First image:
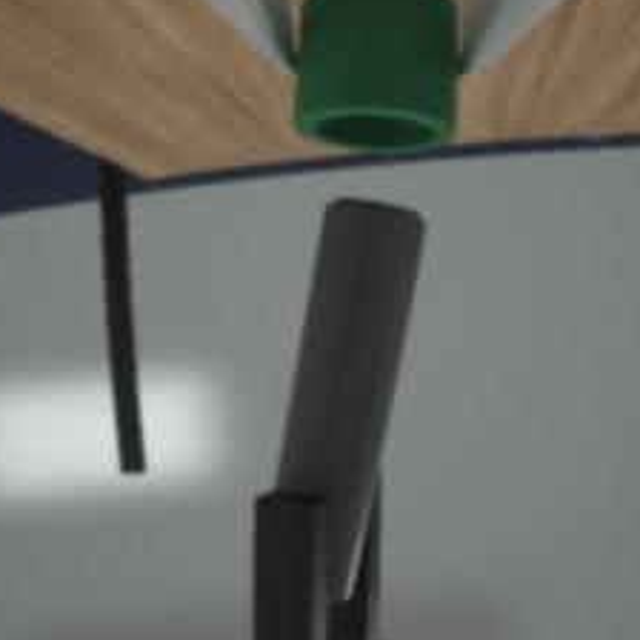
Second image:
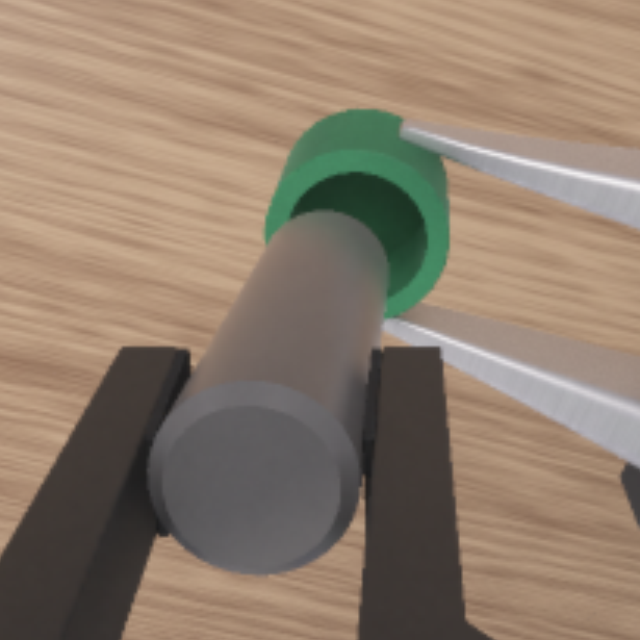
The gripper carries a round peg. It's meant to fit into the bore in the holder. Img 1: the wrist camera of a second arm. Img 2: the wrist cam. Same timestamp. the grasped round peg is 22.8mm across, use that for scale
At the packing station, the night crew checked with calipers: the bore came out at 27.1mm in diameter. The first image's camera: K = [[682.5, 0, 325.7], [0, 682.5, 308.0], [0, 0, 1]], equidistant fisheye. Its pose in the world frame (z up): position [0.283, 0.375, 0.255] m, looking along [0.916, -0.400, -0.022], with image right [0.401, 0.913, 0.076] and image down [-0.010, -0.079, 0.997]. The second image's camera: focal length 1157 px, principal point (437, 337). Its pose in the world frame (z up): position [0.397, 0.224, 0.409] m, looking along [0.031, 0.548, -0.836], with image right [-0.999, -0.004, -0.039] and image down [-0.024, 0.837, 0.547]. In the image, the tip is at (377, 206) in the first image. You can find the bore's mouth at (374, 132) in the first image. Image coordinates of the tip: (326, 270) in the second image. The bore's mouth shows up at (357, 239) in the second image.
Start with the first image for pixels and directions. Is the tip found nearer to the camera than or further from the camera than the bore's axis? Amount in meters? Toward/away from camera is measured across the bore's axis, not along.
Further, 0.004 m

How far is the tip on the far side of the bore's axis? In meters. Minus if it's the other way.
0.004

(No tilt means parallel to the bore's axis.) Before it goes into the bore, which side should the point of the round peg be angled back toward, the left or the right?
It should be angled back toward the left.

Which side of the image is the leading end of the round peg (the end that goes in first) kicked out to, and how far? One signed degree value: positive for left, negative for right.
-8°

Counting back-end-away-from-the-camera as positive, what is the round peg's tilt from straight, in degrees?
3 degrees

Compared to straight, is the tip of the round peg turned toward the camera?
Yes

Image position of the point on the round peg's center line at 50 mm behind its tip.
(335, 428)

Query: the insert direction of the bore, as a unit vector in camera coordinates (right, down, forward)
[0.06, -1.00, 0.01]

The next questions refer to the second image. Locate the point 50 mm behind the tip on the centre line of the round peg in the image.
(295, 362)

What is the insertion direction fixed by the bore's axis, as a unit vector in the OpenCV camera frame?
[0.00, -0.44, 0.90]

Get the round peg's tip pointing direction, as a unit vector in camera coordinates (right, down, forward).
[0.00, -0.31, 0.95]

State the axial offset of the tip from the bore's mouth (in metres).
0.016 m

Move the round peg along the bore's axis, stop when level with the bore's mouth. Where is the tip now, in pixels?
(333, 239)

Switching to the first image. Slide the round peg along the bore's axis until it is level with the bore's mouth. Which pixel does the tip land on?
(380, 138)
